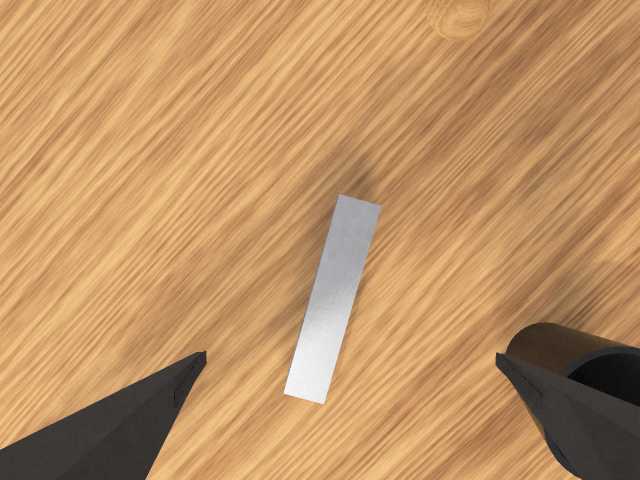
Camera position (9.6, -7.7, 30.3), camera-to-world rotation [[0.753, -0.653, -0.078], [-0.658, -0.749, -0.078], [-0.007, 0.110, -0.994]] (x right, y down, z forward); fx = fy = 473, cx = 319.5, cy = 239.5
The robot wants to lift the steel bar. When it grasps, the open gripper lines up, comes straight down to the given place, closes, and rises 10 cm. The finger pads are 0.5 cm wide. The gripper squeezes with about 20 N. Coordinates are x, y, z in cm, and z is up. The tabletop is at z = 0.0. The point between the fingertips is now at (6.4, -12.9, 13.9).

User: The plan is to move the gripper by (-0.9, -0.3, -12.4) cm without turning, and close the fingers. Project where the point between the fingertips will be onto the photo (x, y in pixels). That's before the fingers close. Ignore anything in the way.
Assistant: (331, 298)

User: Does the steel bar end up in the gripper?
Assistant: Yes.
